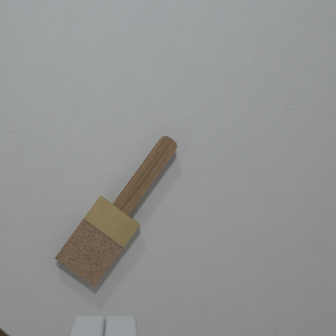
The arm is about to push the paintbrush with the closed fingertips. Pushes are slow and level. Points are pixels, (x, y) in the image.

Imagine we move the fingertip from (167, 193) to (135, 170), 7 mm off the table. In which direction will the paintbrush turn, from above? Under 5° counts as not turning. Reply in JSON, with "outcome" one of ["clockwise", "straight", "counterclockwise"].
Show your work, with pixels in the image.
In the image, it goes mostly left.
The center of mass is at (115, 216).
The push's line passes above the center of mass.
Pushing left, above the center of mass, turns it counterclockwise.
Answer: {"outcome": "counterclockwise"}
